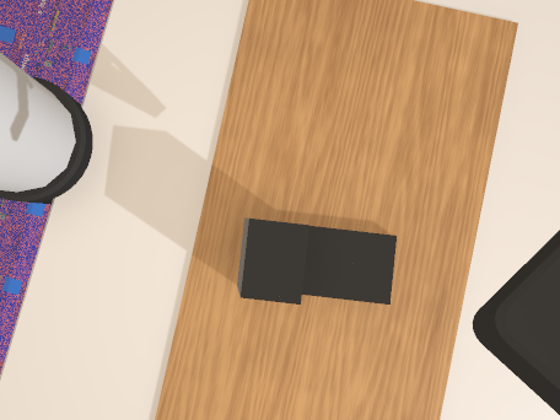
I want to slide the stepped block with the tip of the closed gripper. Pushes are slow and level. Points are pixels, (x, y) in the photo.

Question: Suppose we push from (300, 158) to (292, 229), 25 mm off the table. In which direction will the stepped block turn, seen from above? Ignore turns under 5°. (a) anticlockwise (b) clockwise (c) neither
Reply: c
